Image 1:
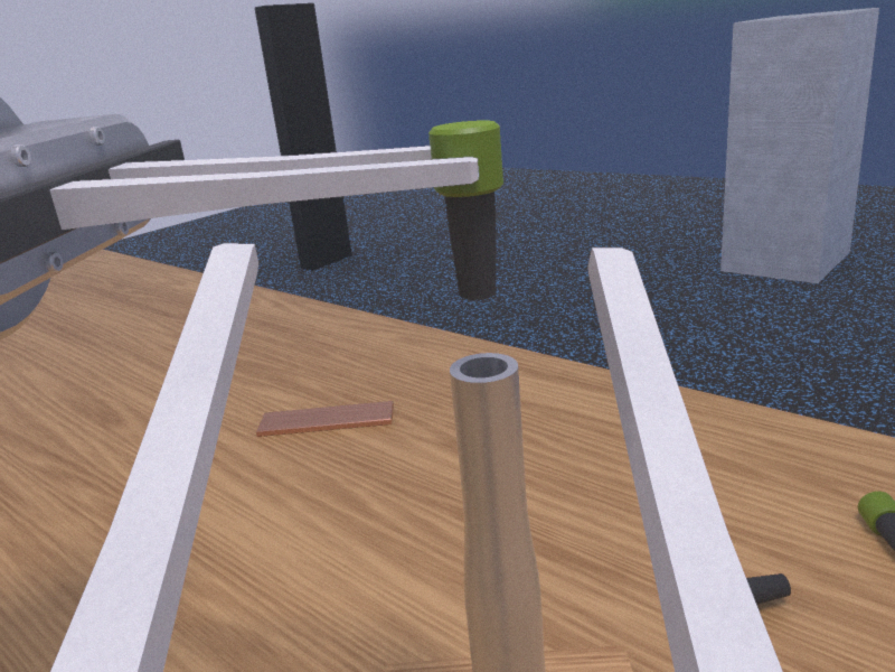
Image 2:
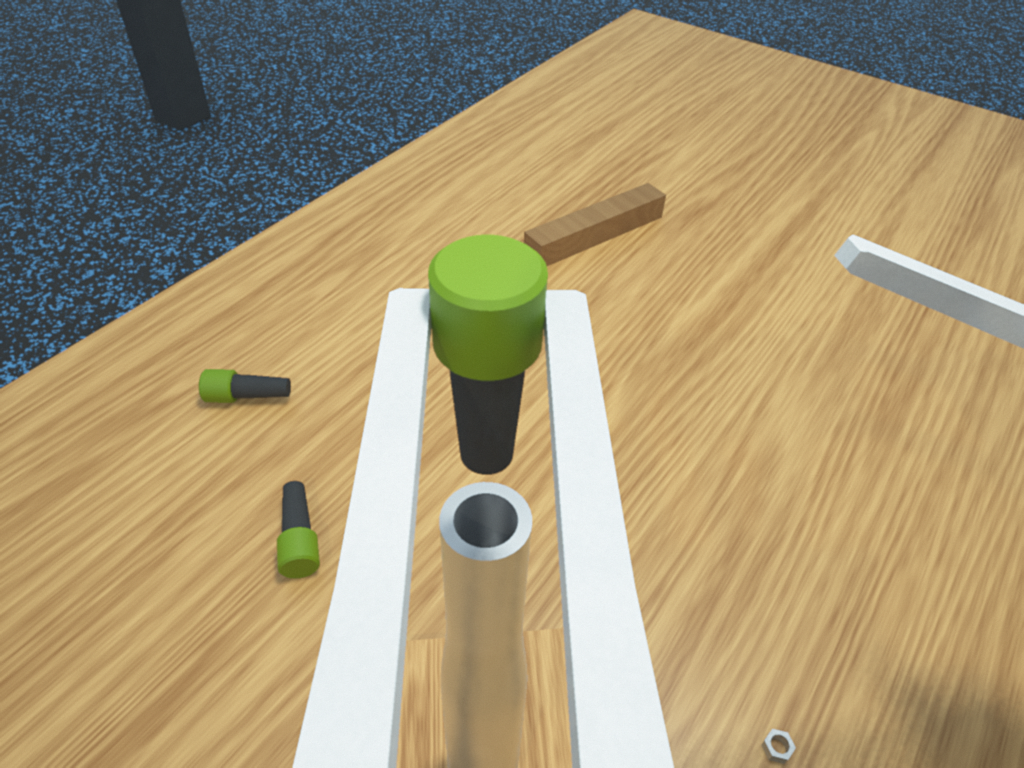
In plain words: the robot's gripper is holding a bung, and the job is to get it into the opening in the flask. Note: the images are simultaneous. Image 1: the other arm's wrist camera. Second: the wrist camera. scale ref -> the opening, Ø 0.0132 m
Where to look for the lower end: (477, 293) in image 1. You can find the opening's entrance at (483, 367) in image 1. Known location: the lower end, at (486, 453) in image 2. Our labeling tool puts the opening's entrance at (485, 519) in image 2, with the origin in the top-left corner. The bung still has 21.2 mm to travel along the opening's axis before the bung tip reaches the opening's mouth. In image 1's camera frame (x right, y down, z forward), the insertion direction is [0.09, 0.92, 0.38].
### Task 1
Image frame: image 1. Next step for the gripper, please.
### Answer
It's lined up and straight, so guide it straight in.
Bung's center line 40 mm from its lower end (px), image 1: (464, 135)
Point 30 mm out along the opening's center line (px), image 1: (474, 261)
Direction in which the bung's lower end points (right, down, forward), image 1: [0.09, 0.92, 0.38]
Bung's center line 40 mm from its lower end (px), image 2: (488, 279)
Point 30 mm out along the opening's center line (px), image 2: (486, 422)
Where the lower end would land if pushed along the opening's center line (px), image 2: (485, 519)
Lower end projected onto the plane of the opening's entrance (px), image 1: (483, 367)
